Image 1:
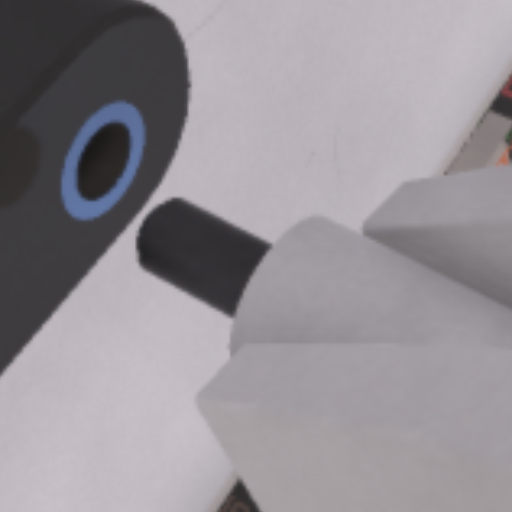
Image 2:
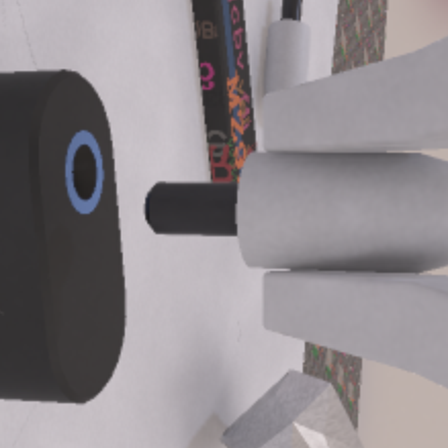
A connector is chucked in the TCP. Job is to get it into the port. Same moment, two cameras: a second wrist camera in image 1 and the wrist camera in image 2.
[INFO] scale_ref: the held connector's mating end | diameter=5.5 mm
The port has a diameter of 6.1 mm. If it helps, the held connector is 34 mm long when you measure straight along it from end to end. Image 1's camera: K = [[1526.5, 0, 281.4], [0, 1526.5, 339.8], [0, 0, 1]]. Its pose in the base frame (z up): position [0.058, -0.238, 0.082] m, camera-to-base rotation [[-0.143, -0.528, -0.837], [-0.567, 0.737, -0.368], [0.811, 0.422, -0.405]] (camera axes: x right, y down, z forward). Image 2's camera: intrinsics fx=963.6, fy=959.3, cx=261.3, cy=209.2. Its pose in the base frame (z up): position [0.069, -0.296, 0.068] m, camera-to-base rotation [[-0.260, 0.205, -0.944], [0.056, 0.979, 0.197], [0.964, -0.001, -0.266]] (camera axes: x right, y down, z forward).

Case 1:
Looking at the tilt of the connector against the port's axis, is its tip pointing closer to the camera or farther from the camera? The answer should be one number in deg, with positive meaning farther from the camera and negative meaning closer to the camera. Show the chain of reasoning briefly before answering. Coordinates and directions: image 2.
If it were straight, the connector would be seen about 68° from end-on
It's seen about 68° from end-on
Its rear end leans 68 - 68 = 0°
Answer: 0
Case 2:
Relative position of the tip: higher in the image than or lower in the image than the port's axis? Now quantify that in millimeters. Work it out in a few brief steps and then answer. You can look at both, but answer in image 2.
Tip at (151, 207), port at (84, 172)
Gap along the axis ≈ 7.8 mm
Pushed straight in, it lands at (82, 208)
Its miss has a component of 35.6 px down in the image
Scale that way ≈ 9.37 px/mm
Offset = 35.6 / 9.37 = 3.8 mm
Answer: lower, 3.8 mm
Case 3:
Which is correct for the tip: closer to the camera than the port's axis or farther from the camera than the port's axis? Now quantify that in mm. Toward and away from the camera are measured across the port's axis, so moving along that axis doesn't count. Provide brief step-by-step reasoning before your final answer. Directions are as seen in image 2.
Image 2: tip at (151, 207), port at (84, 172)
Image 1: tip at (154, 229), port at (103, 161)
Let g be the gap along the axis, d the offset away from image 2's camera, and s the offset downward in image 2
s ≈ 3.8 mm
In image 2 it looks 6.7 mm out along the axis: 0.9 g + 0.44 d - 0.01 s = 6.7
In image 1 it looks 2.6 mm across the axis (down is positive): 0.61 d + 0.79 s = 2.6
Solving: g = 7.8 mm, d = -0.7 mm
Answer: closer, 0.7 mm
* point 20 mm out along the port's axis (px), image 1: (336, 275)
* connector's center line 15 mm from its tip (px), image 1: (336, 326)
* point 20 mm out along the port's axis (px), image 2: (265, 170)
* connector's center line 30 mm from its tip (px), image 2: (444, 213)
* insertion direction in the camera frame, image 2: [-0.96, 0.00, 0.27]
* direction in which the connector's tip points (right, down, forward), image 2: [-0.96, -0.02, 0.26]
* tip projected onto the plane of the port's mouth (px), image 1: (67, 185)
